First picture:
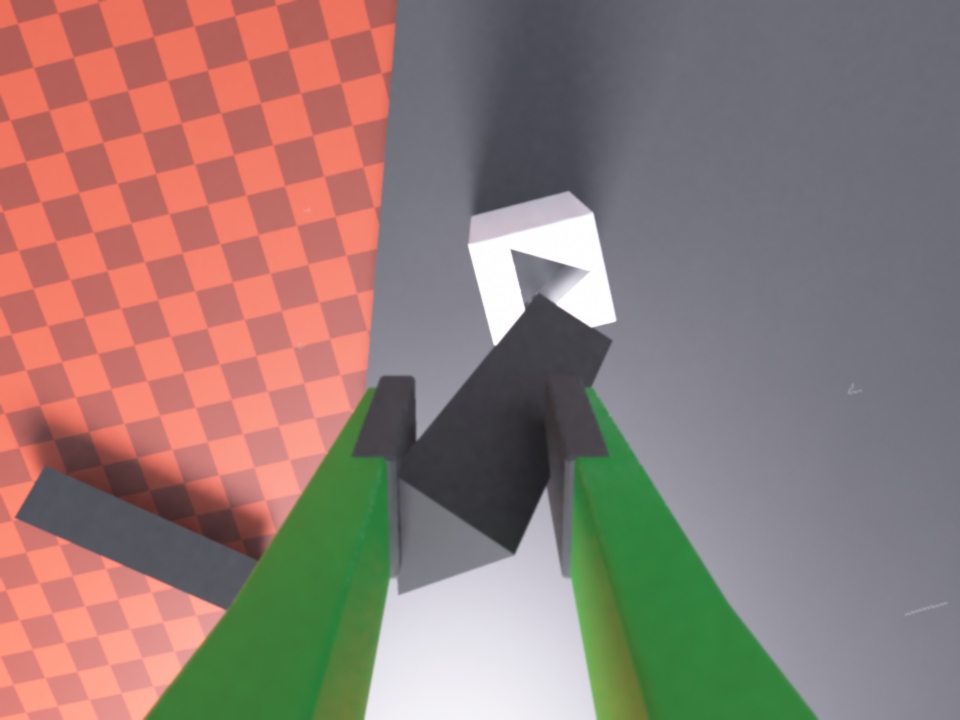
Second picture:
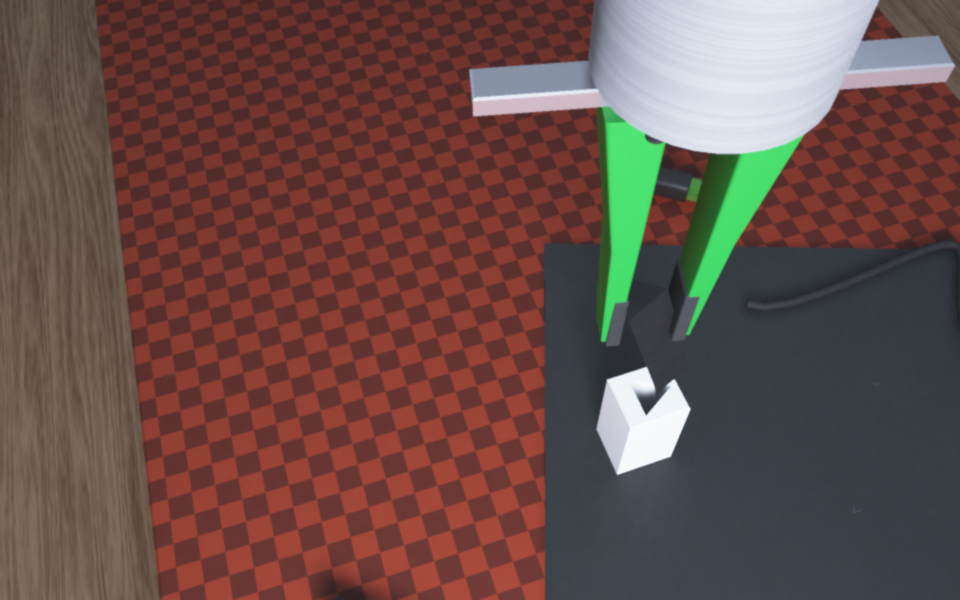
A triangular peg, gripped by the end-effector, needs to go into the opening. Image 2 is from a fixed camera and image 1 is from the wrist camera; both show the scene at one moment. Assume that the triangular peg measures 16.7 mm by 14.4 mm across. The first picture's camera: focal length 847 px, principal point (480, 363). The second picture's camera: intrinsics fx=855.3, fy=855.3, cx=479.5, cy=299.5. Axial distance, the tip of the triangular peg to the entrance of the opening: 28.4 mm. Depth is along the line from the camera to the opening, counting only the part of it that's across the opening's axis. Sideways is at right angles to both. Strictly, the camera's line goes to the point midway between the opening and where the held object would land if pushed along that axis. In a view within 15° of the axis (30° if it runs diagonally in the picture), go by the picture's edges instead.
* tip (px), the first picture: (562, 335)
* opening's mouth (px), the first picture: (543, 283)
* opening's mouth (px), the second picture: (648, 393)
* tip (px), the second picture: (664, 372)
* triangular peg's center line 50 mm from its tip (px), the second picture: (648, 322)
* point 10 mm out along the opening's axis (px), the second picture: (651, 383)
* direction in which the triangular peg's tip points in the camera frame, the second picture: [0.30, 0.42, 0.85]
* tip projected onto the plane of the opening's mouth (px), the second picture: (654, 403)
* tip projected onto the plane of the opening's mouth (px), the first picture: (551, 304)
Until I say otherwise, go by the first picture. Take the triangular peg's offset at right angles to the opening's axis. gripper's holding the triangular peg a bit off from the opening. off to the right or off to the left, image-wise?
to the right
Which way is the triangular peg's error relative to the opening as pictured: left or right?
Right
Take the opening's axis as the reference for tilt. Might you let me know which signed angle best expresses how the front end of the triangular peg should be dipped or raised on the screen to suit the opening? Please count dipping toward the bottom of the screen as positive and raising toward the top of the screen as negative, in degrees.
+5°
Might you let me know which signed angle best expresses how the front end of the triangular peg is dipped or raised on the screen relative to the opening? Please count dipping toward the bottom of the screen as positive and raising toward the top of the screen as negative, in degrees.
-5°
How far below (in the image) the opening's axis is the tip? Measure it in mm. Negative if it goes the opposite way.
4.7
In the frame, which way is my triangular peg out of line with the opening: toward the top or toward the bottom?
bottom
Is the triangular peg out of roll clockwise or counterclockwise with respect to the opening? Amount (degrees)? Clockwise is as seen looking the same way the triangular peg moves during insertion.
clockwise, 14°
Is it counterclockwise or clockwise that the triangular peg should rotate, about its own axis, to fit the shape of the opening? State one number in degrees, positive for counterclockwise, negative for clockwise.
14
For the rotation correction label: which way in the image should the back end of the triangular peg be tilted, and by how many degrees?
Right, 17°
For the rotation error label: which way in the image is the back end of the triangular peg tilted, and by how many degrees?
Left, 17°
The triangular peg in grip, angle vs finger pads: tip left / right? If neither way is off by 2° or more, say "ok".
right
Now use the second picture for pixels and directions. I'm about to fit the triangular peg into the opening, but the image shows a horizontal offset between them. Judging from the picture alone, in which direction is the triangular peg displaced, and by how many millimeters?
Right, 3.7 mm.
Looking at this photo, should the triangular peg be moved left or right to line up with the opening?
It should be moved left.
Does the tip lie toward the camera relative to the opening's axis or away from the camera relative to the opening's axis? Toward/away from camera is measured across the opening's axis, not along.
toward
